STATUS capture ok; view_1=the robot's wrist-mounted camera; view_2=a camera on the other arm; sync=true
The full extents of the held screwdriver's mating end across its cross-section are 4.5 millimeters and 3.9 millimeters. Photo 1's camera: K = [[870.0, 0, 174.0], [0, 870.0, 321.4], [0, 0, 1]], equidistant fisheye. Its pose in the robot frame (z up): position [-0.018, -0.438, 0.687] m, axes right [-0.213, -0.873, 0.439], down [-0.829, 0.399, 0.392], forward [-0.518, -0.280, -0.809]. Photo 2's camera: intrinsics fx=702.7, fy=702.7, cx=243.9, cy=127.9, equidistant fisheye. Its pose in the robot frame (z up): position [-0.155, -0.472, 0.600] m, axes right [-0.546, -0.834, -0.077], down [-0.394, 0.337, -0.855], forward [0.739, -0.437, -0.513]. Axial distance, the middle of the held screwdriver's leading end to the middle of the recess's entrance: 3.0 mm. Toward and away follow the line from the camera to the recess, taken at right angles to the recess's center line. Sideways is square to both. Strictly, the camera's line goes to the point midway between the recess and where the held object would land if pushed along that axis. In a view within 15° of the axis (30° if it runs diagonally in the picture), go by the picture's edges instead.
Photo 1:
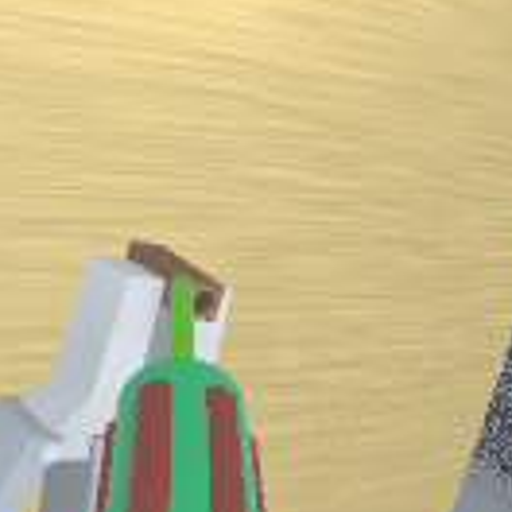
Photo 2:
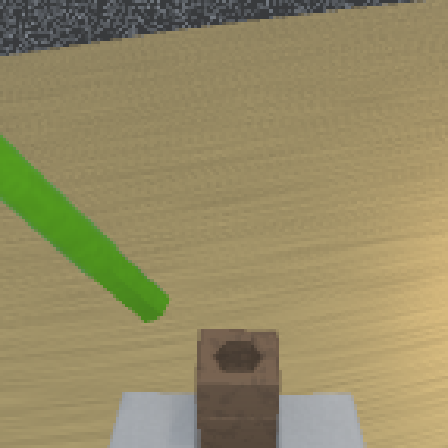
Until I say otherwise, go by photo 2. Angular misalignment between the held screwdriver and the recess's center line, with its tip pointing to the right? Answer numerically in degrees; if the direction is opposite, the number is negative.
30.4
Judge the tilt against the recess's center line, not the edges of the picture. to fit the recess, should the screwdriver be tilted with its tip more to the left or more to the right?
left
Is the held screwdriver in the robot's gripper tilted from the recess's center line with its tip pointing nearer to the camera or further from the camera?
Further
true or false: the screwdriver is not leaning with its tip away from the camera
false
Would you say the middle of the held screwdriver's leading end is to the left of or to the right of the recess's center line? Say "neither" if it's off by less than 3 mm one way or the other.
Left
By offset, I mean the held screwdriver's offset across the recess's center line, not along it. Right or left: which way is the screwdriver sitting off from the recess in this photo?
left
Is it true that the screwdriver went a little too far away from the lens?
Yes
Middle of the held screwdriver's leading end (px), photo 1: (182, 284)
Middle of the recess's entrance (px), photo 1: (204, 303)
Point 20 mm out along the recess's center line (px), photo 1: (260, 342)
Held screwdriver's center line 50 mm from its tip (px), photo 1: (180, 427)
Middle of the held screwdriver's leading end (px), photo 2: (155, 306)
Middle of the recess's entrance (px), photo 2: (238, 353)
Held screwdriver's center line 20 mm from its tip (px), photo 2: (37, 201)
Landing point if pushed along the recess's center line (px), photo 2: (156, 325)
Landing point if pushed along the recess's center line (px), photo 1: (174, 279)
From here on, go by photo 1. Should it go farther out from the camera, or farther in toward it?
Farther out from the camera, 10 mm.
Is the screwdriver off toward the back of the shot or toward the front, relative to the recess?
Toward the front
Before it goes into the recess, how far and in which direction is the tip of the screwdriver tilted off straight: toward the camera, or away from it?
24.6° away from the camera
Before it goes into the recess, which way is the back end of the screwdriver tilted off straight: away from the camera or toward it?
The back end is tilted 24.6° toward the camera.
